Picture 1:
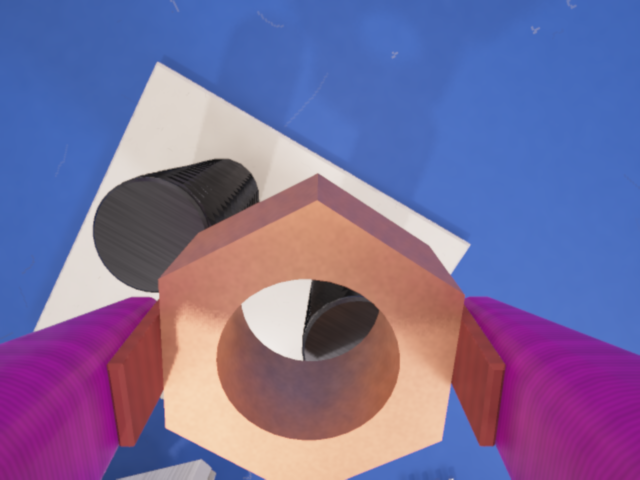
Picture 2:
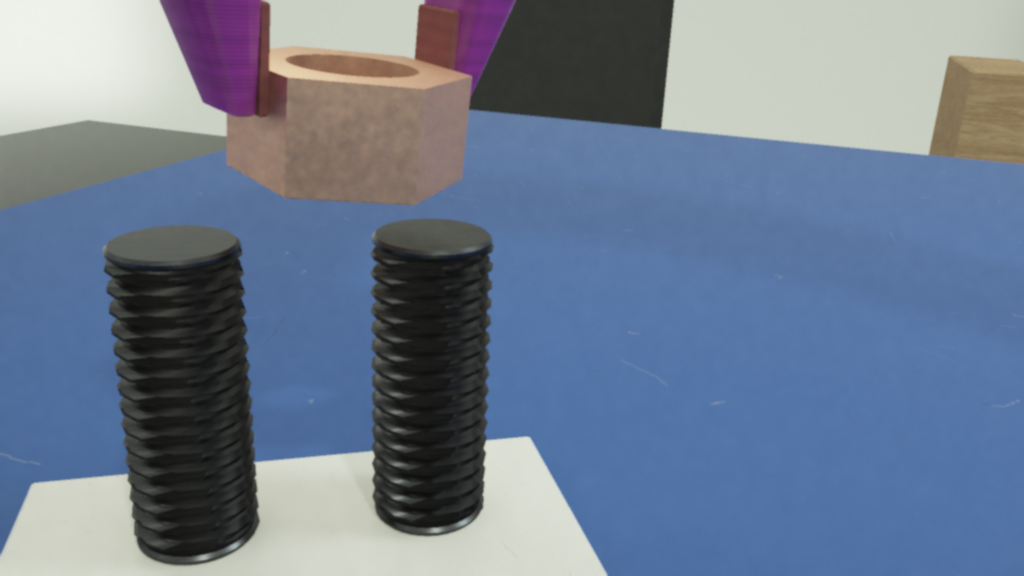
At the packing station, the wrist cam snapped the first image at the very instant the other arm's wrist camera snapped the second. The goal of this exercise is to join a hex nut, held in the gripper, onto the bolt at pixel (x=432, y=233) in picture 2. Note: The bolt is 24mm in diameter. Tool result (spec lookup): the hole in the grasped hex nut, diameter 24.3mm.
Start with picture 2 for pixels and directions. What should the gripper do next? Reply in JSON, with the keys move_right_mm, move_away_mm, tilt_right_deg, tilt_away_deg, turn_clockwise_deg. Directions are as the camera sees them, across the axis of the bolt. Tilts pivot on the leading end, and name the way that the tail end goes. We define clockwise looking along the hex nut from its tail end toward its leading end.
{"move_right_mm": 16.1, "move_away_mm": -6.3, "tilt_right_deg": -4, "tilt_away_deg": 2, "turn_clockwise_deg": 0}
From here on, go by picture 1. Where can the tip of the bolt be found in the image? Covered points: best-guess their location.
(358, 351)
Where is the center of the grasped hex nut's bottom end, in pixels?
(311, 299)
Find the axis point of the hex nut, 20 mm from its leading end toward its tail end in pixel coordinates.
(308, 363)
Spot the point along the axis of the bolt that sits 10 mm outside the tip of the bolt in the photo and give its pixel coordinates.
(361, 377)
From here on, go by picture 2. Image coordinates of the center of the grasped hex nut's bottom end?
(347, 173)
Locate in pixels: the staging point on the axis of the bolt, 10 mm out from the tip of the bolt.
(433, 182)
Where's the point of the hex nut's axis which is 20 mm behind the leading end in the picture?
(353, 67)
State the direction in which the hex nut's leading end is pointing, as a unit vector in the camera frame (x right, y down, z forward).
[-0.12, 0.92, 0.36]
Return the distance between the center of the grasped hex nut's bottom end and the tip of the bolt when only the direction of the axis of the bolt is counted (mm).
10 mm
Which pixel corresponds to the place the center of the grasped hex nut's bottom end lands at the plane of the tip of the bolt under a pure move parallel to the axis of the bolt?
(348, 224)
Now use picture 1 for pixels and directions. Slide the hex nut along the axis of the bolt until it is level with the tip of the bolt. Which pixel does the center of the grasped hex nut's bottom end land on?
(313, 281)
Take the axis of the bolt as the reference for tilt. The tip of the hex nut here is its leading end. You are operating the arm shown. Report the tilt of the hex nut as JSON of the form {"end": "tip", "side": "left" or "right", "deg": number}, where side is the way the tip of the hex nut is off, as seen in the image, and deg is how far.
{"end": "tip", "side": "left", "deg": 2}
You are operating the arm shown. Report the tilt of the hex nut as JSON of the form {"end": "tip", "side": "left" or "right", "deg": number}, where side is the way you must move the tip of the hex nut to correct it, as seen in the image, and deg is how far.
{"end": "tip", "side": "right", "deg": 2}
